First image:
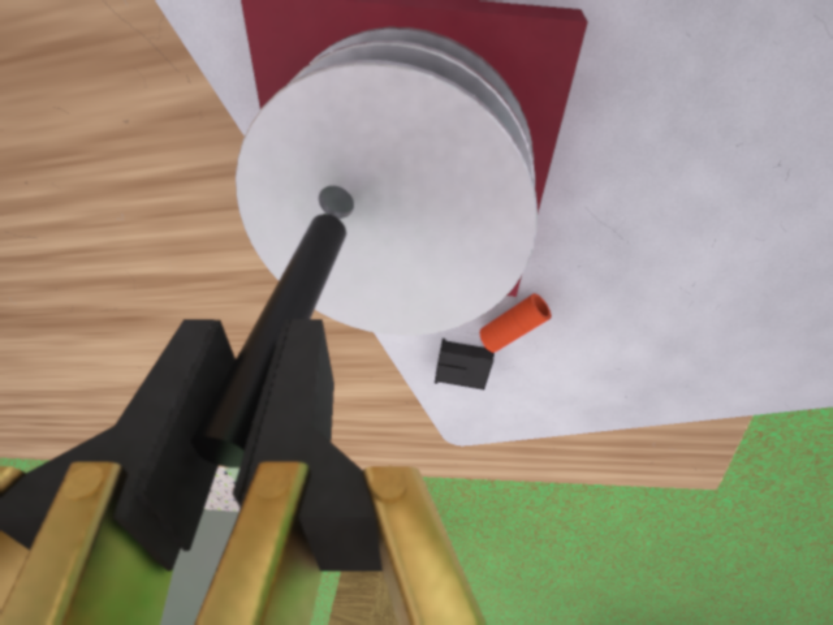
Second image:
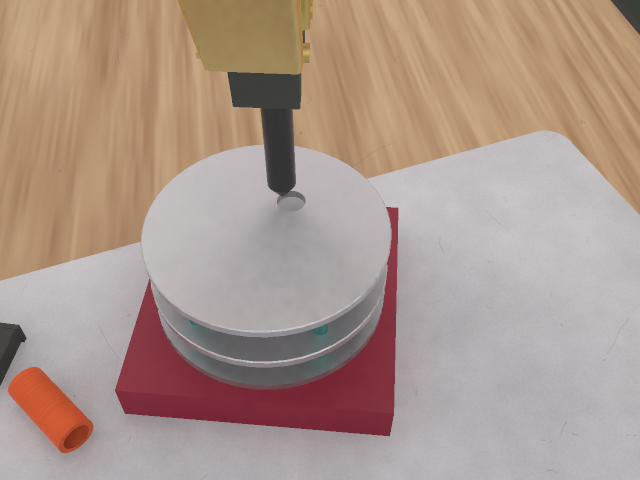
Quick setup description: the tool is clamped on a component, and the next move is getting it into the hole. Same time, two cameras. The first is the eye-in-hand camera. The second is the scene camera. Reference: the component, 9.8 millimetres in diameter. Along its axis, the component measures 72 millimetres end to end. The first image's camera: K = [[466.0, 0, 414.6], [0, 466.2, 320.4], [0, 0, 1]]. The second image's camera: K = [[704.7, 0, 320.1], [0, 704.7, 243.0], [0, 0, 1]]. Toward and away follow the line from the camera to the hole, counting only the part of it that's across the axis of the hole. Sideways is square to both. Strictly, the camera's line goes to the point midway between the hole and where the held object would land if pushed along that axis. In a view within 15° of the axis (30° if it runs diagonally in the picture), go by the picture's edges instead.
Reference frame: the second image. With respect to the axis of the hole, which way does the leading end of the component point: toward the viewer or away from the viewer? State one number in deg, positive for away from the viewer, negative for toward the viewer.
0
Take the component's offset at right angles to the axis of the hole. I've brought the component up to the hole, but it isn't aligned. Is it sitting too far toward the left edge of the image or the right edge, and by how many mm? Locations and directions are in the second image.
The left edge, 2.9 mm
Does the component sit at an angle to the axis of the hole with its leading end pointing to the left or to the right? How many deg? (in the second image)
Right, 1°
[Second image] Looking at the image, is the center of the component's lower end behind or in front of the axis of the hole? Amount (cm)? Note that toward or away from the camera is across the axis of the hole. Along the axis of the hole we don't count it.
Behind, 0.03 cm
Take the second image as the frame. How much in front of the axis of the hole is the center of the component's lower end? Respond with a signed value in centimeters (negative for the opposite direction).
-0.03
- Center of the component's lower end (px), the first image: [334, 218]
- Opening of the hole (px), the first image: [336, 202]
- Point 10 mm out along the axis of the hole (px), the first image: [325, 221]
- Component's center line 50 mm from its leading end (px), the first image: [267, 354]
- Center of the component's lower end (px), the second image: [282, 194]
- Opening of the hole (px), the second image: [291, 201]
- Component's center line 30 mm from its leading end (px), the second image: [277, 127]
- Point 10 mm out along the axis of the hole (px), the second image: [290, 180]
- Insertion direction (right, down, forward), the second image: [-0.01, 0.65, 0.76]
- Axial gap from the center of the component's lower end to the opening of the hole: 0.32 cm
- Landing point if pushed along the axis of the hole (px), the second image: [282, 200]
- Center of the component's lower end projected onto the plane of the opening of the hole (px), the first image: [337, 212]
